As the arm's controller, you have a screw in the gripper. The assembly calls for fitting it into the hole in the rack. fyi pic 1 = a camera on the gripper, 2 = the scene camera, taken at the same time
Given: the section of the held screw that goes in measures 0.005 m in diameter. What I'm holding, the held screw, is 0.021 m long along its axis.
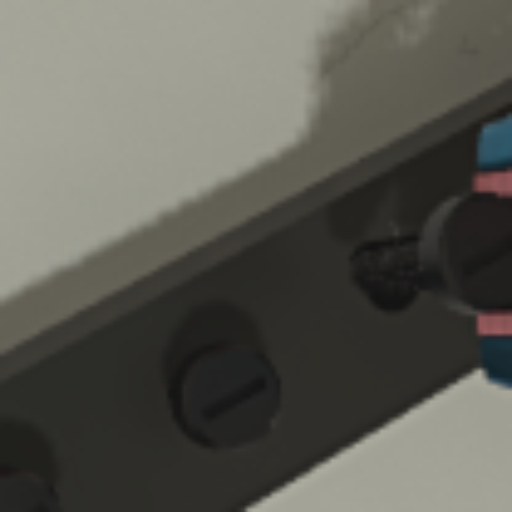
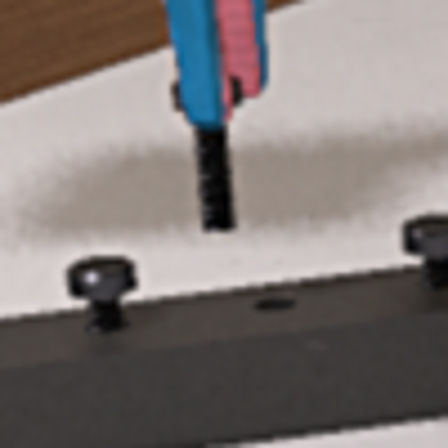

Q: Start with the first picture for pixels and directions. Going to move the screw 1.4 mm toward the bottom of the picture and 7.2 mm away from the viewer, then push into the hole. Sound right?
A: Not yet. Tilt the screw's rear end 2 deg toward the bottom of the picture, pivoting on its tip. Then make that move, and push it straight in.
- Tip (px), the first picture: (372, 267)
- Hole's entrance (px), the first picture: (392, 281)
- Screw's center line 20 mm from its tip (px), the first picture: (491, 252)
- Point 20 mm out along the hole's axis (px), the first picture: (503, 279)
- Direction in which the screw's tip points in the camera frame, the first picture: [-0.33, 0.05, 0.94]
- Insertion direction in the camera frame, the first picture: [-0.33, 0.00, 0.95]
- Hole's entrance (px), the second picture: (274, 304)
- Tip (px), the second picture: (219, 229)
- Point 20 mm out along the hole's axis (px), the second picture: (259, 161)
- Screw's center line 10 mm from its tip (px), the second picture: (212, 156)
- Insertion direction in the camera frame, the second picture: [0.07, 0.94, 0.35]
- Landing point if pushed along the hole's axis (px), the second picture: (227, 300)
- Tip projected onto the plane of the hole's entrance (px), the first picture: (323, 269)
